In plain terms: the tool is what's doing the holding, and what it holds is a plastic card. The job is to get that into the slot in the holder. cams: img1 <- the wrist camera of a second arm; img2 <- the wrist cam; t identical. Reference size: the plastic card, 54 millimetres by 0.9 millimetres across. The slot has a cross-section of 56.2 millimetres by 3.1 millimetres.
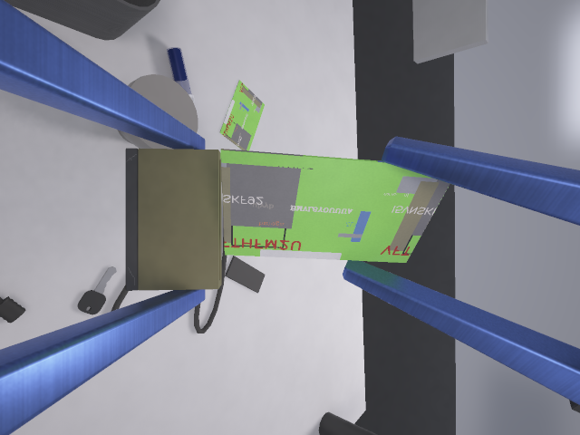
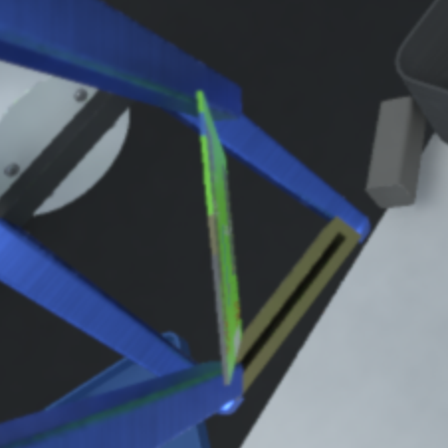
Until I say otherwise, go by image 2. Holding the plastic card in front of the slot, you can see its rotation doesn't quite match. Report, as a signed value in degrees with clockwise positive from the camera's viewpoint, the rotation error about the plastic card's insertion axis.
-43 degrees
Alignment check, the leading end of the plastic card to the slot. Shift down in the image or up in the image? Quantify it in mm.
17.8 mm down
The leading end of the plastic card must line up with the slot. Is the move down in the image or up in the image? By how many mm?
17.8 mm down
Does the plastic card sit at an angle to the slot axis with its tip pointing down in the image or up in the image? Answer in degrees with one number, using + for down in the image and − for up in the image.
-3
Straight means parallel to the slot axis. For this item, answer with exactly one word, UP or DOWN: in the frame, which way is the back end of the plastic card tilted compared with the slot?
DOWN
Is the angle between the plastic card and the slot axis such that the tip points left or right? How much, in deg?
1 deg right
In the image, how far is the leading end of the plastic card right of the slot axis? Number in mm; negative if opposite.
-17.4
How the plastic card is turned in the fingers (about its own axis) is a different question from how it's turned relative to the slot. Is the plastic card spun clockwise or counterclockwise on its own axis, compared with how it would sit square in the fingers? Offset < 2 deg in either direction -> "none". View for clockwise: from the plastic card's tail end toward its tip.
Counterclockwise
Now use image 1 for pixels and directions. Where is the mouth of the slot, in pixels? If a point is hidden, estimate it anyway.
(220, 219)
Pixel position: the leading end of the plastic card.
(222, 209)
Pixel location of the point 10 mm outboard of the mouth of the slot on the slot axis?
(241, 219)
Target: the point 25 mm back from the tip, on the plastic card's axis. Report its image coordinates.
(285, 212)
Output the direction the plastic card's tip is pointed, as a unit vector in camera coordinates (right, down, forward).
[-0.99, -0.06, -0.10]
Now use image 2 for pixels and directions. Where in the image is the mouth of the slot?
(288, 305)
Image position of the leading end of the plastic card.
(232, 246)
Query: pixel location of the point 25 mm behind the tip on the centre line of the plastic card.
(228, 244)
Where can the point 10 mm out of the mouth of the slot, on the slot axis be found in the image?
(290, 305)
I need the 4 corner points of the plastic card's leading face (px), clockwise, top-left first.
(222, 162), (225, 162), (241, 330), (238, 331)
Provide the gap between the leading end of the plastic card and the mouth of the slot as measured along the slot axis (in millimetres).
4.5
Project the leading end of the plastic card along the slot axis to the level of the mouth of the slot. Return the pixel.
(232, 247)
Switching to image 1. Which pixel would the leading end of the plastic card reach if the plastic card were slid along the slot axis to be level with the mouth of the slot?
(211, 209)
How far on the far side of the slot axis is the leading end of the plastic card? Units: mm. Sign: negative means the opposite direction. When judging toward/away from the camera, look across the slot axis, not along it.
-24.5
